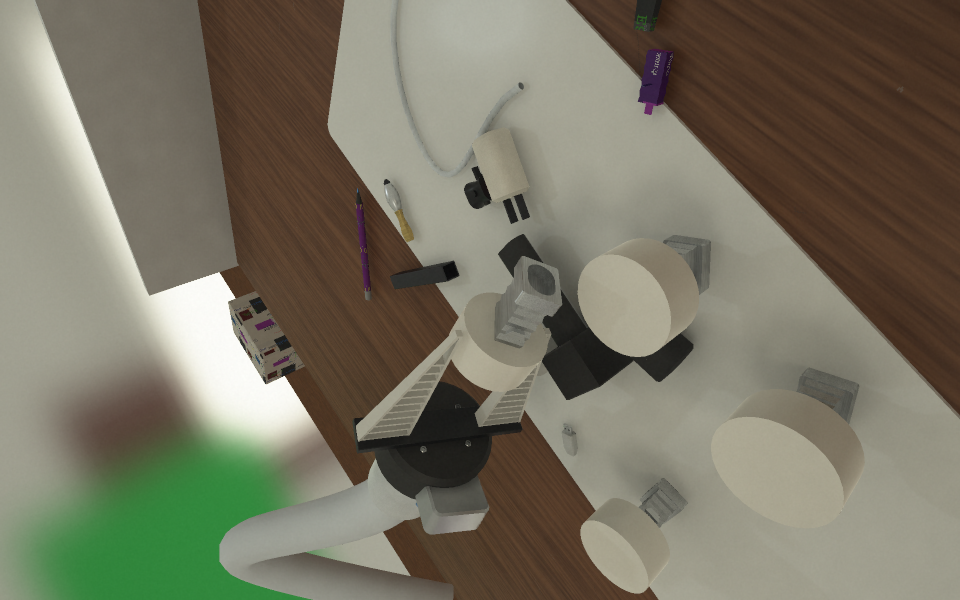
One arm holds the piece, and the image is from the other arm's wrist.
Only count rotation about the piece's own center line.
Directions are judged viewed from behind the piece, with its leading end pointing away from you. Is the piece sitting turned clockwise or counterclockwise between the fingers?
Counterclockwise
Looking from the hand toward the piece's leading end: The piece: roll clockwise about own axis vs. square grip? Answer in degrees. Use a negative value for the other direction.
-21
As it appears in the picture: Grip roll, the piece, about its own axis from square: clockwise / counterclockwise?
Clockwise
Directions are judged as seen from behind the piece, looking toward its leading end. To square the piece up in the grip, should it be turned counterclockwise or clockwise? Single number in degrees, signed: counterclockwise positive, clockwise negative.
-21
